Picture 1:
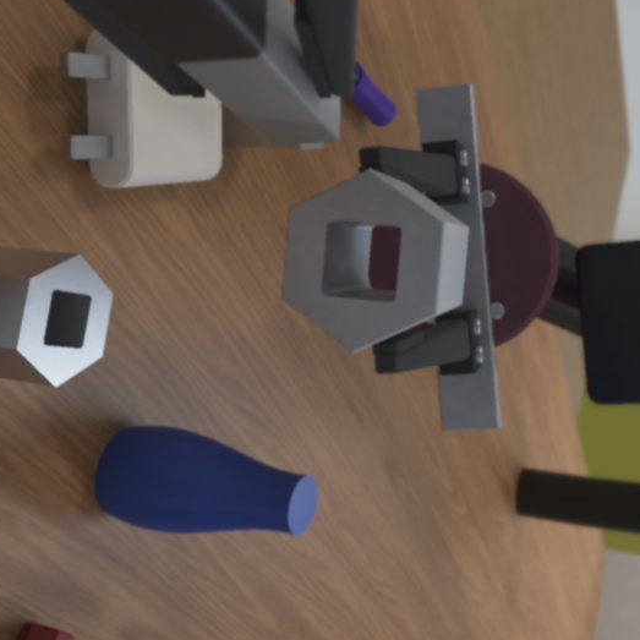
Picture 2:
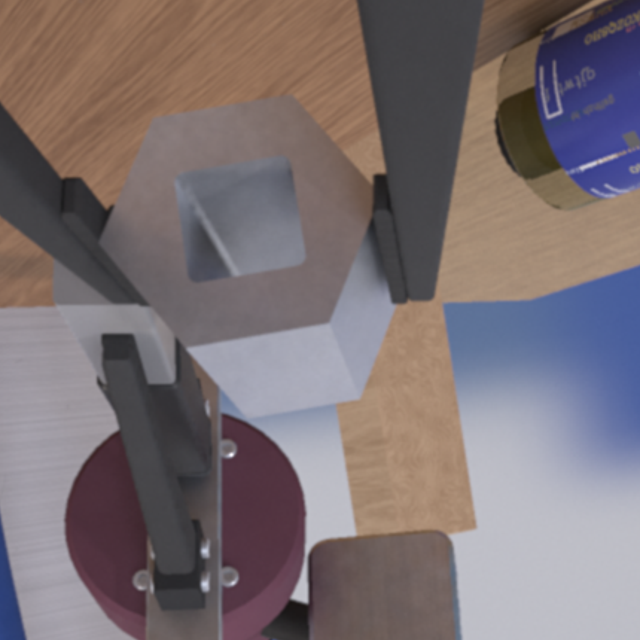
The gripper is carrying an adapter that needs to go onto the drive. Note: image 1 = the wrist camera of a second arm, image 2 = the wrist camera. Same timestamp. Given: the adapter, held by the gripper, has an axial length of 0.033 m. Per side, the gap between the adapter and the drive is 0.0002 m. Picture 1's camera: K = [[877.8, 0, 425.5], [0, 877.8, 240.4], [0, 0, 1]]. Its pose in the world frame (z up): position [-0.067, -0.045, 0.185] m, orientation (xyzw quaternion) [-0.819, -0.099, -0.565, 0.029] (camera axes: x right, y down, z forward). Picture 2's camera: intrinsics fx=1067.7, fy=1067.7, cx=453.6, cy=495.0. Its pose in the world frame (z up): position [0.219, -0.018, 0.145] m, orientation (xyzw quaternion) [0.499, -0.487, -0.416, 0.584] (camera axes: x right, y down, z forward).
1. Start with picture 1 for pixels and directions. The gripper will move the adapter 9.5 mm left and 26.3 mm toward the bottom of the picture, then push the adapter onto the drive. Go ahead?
No. That move goes the wrong way. Swing the adapter's rear end 9° toward the bottom of the picture, pivoting on its leading end. Twist it 7° clockwise, as seen from its rear end. Move the adapter 9.5 mm left and 26.3 mm toward the top of the picture. Then guide it straight on.
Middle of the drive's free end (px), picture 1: (304, 108)
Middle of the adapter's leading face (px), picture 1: (361, 260)
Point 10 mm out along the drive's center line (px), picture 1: (320, 125)
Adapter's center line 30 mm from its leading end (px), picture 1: (397, 259)
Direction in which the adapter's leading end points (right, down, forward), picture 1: [-0.17, -0.01, -0.98]
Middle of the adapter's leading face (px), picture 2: (289, 316)
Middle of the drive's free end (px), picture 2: (100, 262)
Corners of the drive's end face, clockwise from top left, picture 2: (53, 220), (146, 221), (146, 305), (52, 305)
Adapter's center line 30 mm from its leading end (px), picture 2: (245, 229)
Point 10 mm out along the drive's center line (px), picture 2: (87, 232)
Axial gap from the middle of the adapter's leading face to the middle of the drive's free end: 3.9 mm
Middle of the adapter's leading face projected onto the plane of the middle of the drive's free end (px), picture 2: (289, 325)
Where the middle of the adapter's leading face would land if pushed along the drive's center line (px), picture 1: (355, 257)
